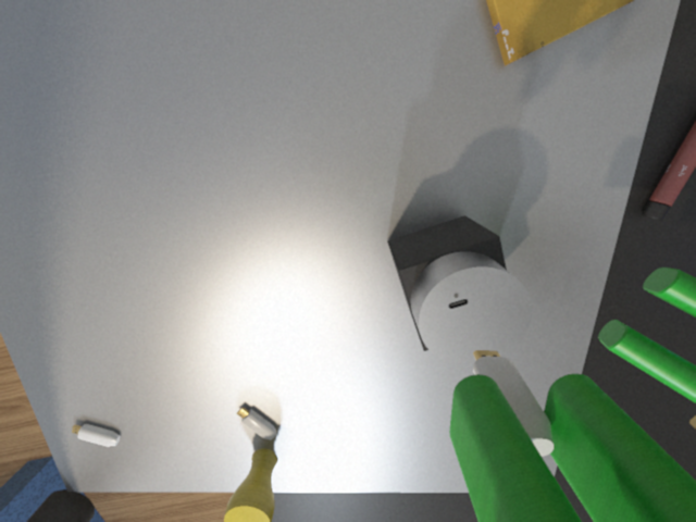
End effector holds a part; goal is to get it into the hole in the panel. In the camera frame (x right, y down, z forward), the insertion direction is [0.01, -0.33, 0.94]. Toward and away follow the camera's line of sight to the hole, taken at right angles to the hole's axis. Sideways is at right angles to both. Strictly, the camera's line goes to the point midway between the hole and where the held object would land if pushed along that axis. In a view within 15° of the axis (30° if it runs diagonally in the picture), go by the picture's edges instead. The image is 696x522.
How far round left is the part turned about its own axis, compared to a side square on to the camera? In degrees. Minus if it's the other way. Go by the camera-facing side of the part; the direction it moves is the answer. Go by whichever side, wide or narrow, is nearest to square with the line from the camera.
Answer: -29
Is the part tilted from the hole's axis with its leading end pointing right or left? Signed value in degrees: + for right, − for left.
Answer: +4
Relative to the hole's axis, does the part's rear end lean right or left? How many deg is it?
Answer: left, 4 degrees
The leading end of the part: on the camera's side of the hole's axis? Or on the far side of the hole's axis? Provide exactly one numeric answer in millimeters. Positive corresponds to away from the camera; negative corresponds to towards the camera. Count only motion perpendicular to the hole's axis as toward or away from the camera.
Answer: -2.1
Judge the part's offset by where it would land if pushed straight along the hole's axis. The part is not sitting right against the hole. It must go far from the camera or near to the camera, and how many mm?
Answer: Far from the camera, by 2.1 mm.
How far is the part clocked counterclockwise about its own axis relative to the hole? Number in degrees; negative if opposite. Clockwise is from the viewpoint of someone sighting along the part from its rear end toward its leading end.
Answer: -18
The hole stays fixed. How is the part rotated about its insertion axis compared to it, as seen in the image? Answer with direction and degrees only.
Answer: clockwise 18 degrees
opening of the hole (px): [458, 303]
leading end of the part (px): [485, 353]
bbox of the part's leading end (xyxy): [472, 349, 498, 356]
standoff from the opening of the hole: 38.0 mm
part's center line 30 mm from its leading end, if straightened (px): [531, 424]
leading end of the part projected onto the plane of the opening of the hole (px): [452, 302]
